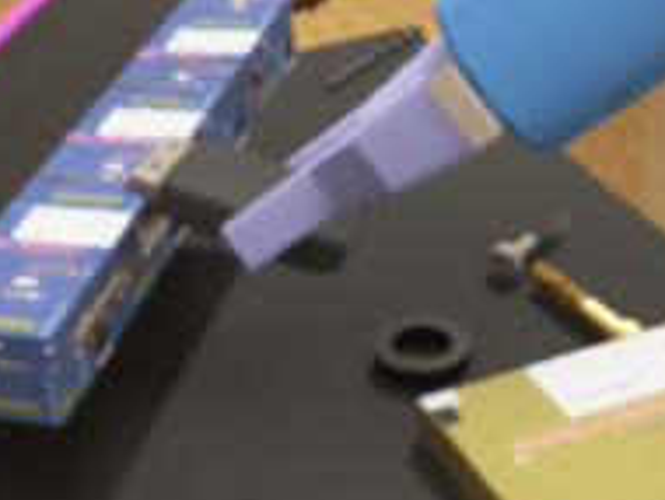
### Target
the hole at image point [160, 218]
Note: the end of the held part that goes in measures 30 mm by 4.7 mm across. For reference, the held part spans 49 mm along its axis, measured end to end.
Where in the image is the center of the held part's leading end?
(147, 160)

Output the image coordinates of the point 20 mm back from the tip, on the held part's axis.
(230, 192)

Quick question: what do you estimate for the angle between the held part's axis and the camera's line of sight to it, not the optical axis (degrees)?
79

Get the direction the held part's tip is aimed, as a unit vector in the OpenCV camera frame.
[-0.92, -0.36, 0.14]

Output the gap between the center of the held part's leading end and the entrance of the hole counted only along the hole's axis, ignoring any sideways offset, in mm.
3

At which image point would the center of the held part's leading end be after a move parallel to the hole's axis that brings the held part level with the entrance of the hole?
(136, 159)

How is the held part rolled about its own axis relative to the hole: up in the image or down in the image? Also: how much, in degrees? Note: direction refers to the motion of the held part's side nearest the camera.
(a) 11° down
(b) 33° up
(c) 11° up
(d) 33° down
c

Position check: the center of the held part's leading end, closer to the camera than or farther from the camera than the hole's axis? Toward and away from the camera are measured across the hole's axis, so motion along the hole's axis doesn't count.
Closer

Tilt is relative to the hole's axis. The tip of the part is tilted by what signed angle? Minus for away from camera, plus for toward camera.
+10°

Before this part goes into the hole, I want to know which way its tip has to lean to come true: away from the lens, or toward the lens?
Away from the lens

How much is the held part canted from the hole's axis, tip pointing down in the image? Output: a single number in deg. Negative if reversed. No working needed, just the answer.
-17
